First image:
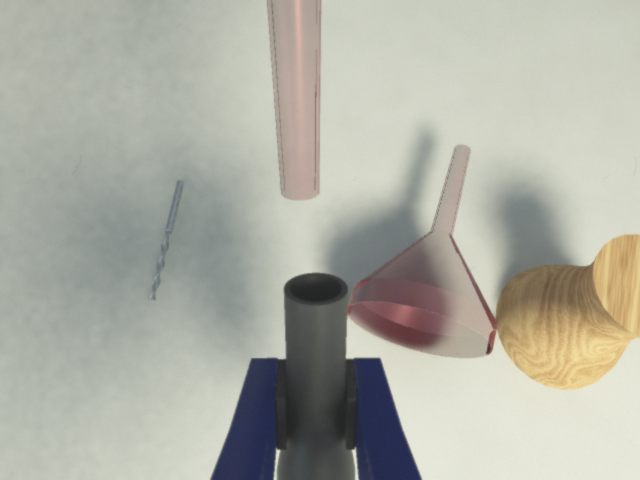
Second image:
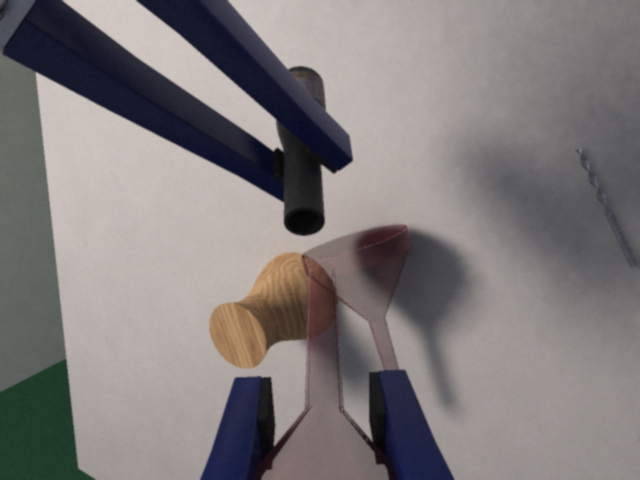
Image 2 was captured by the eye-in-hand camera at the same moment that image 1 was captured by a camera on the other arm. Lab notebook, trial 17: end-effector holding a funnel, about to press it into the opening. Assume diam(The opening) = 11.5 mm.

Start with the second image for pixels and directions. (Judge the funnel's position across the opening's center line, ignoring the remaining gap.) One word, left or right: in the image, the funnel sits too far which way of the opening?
right

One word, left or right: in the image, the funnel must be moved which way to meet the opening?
left

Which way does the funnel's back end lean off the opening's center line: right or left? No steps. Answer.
left

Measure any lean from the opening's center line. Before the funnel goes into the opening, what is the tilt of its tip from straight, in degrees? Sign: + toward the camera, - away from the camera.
-3°

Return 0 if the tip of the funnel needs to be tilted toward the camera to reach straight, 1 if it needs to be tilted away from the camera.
0

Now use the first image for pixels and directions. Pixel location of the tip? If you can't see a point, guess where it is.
(300,192)

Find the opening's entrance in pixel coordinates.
(315,288)

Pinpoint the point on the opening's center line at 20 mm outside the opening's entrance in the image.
(315,204)

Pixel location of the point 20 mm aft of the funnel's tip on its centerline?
(297,98)

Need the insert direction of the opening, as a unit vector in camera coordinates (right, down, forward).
[0.00, 0.90, 0.43]

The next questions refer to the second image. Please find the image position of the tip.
(322,270)

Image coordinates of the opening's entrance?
(304,222)

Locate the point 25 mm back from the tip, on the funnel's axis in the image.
(323,334)

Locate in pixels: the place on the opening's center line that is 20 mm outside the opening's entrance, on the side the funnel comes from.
(305,266)

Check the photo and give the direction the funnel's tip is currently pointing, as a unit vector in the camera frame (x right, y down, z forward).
[-0.01, -0.71, 0.71]

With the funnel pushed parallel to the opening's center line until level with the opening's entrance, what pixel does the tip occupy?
(319,223)

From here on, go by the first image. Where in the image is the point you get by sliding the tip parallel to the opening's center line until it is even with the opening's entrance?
(301,278)
